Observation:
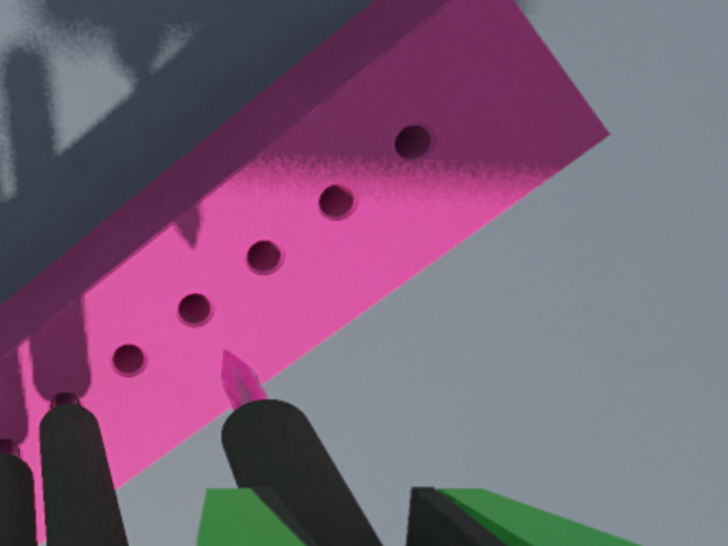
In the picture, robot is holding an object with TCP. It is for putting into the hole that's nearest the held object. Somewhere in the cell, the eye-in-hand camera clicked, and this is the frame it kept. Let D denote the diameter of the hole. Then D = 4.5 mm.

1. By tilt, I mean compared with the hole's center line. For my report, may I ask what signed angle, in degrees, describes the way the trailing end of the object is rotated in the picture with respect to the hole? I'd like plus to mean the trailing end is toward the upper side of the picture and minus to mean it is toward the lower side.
-6°
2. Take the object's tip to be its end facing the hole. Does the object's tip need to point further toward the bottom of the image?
Yes
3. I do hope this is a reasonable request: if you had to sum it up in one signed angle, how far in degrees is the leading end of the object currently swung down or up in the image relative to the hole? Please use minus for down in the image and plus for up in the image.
+6°
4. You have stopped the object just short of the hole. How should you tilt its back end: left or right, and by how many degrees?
Right, 4°
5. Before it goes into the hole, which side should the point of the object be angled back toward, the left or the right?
It should be angled back toward the left.
